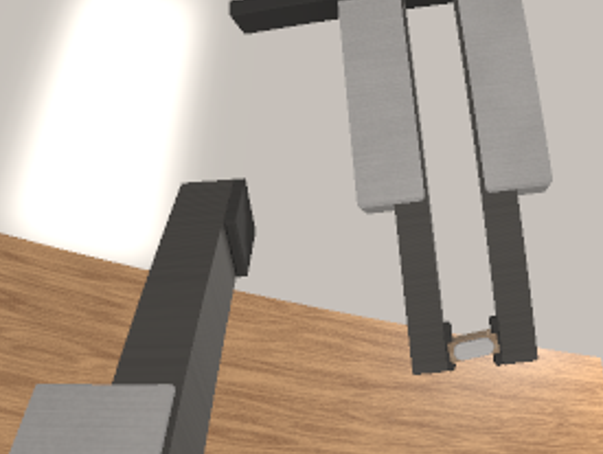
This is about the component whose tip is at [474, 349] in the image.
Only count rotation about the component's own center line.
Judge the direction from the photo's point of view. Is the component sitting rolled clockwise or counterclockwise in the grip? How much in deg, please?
counterclockwise, 6°

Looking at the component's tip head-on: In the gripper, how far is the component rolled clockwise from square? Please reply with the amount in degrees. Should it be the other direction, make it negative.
-6

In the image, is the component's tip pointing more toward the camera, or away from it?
toward
